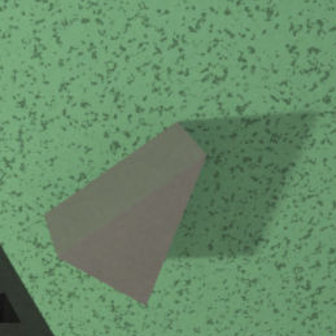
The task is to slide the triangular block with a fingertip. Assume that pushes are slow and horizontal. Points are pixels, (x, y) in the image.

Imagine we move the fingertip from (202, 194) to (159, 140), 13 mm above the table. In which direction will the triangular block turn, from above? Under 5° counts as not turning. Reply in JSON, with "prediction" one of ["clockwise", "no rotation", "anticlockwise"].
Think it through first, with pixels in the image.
In the image, it goes mostly up.
The center of mass is at (124, 219).
The push's line passes right of the center of mass.
Pushing up, right of the center of mass, turns it counterclockwise.
Answer: {"prediction": "anticlockwise"}
